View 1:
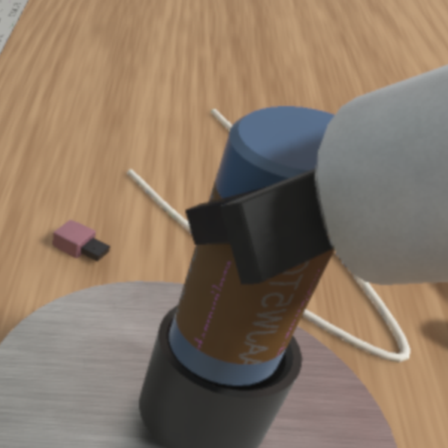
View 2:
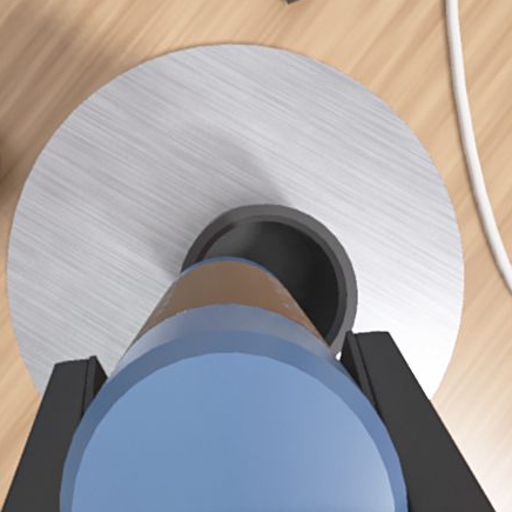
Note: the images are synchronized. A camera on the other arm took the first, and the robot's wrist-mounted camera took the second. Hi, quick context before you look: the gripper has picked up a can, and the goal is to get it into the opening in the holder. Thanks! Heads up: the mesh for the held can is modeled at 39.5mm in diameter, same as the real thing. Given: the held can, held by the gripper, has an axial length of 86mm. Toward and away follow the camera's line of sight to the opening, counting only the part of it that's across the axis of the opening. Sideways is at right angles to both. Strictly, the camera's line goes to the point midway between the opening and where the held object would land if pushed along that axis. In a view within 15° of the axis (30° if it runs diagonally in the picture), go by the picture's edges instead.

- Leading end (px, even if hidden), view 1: (222, 347)
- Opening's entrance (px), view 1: (228, 343)
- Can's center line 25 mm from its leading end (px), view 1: (241, 298)
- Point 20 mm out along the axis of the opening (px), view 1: (243, 307)
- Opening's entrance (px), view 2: (267, 294)
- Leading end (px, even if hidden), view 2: (226, 326)
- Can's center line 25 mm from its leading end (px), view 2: (227, 352)
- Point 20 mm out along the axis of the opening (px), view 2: (274, 308)
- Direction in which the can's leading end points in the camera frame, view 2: [0.04, 0.08, 1.00]
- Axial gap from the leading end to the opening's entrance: 10.2 mm
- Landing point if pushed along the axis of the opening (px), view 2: (226, 318)
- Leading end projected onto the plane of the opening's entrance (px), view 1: (214, 365)

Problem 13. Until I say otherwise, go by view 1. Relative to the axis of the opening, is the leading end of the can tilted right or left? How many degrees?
0°

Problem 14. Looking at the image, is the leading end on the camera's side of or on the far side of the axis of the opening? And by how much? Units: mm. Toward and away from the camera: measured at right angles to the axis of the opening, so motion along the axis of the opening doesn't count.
14.3 mm to the camera's side

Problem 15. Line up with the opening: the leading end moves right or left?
Right

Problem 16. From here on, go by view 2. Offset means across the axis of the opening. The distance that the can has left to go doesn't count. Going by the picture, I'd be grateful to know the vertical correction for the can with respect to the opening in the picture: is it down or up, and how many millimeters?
Up, 7.1 mm

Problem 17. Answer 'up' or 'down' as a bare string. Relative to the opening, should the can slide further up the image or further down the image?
up

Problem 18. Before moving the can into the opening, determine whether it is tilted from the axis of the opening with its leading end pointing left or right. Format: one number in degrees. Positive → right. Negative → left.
0

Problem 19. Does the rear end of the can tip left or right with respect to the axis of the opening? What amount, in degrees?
0°
